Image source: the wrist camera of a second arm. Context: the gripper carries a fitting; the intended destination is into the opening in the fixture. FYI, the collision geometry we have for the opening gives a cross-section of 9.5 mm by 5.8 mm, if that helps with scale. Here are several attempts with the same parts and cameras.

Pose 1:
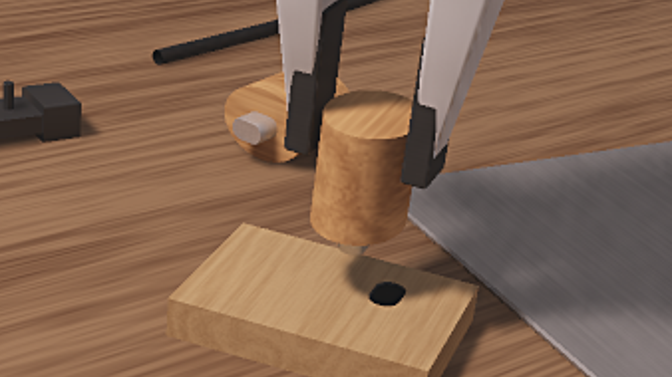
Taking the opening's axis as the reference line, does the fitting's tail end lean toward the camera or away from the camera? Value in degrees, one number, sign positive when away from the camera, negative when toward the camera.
-1
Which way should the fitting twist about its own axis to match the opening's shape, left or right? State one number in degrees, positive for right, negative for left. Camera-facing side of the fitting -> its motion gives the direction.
2
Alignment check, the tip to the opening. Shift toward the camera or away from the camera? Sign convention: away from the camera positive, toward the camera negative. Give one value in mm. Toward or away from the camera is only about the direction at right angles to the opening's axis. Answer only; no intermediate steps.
-3
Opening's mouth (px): (387, 294)
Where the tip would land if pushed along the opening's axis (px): (350, 281)

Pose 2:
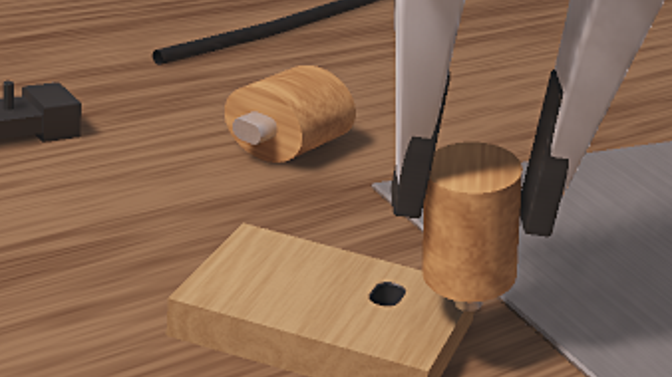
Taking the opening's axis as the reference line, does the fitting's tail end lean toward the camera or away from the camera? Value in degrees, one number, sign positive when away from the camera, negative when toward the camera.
1
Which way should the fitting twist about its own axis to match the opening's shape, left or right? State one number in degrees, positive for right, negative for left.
-14
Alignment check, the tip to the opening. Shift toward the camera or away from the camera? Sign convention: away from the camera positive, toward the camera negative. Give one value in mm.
4
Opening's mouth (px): (387, 294)
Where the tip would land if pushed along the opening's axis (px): (465, 315)

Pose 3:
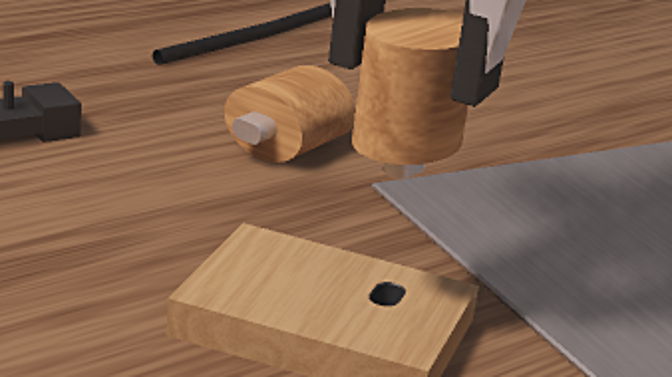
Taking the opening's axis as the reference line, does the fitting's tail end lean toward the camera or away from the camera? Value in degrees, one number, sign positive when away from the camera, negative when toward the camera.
-1
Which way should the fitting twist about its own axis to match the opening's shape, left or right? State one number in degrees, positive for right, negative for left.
22
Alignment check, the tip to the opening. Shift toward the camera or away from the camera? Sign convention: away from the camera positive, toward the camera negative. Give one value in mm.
1
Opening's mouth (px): (387, 294)
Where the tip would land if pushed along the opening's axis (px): (385, 297)

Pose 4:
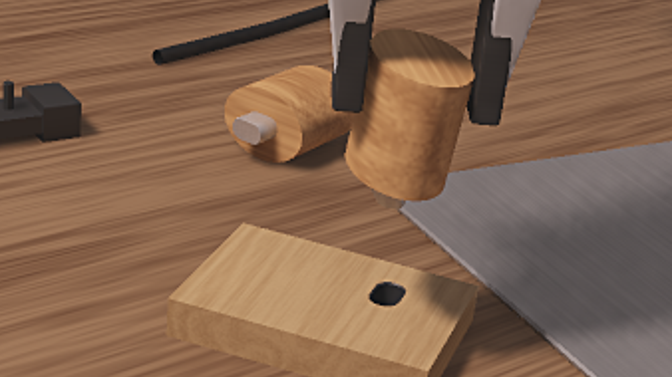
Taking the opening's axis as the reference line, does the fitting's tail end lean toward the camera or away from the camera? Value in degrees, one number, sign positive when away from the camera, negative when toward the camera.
-1
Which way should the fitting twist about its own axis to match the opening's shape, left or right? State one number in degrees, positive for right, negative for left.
-33
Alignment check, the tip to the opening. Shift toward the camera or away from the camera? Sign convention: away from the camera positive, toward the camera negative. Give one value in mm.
9
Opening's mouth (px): (387, 294)
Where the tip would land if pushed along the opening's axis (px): (371, 313)

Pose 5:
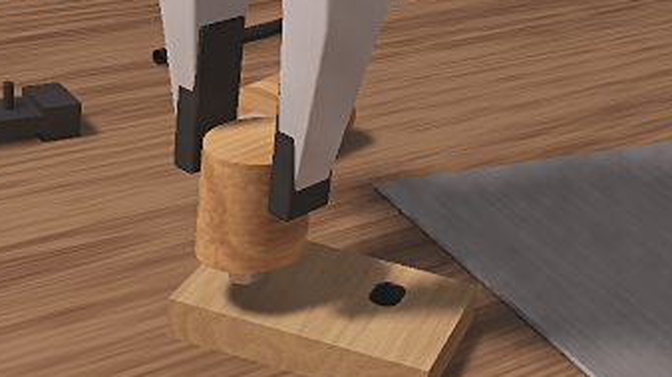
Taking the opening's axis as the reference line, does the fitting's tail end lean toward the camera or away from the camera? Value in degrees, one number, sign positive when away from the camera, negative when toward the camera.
0
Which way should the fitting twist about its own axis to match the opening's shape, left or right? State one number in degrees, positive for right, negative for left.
20
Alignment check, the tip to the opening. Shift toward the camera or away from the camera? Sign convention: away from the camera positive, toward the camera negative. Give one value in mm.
7
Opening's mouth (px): (387, 294)
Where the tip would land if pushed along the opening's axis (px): (247, 295)

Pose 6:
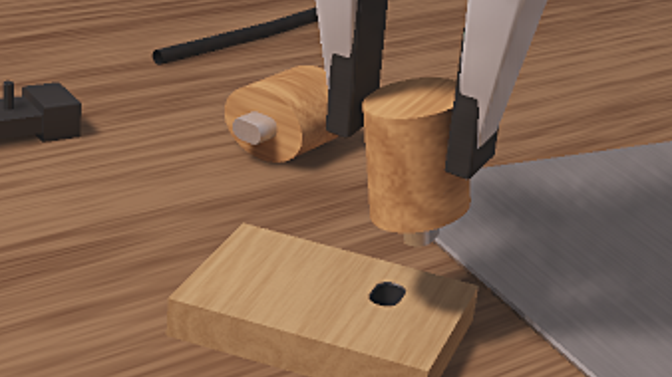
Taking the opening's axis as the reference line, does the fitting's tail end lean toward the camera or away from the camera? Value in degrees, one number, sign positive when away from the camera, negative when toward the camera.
3
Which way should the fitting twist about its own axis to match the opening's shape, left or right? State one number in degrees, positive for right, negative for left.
7
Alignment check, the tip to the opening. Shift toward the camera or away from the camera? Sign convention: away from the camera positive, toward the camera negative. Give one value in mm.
1
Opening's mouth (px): (387, 294)
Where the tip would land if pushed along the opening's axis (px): (412, 301)

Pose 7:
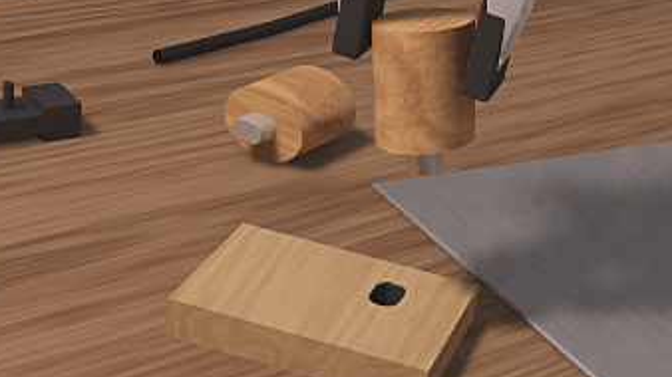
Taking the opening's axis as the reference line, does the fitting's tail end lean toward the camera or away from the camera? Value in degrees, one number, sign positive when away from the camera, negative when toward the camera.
8
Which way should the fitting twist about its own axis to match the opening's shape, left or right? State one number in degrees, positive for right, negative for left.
1
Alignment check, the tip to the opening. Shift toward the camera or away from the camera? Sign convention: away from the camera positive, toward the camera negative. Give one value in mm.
1
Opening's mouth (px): (387, 294)
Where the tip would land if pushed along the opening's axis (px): (406, 298)

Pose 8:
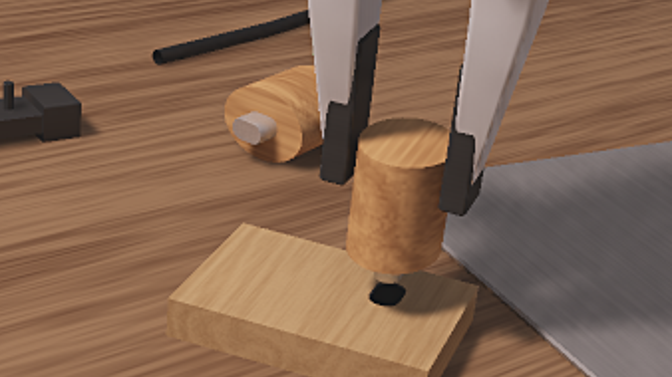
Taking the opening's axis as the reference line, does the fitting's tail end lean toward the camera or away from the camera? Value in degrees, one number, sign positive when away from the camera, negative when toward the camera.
0
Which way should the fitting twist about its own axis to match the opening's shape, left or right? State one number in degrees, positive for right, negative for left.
0
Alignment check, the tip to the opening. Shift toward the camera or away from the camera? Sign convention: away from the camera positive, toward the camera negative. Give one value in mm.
0
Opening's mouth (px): (387, 294)
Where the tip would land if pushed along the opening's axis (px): (387, 294)
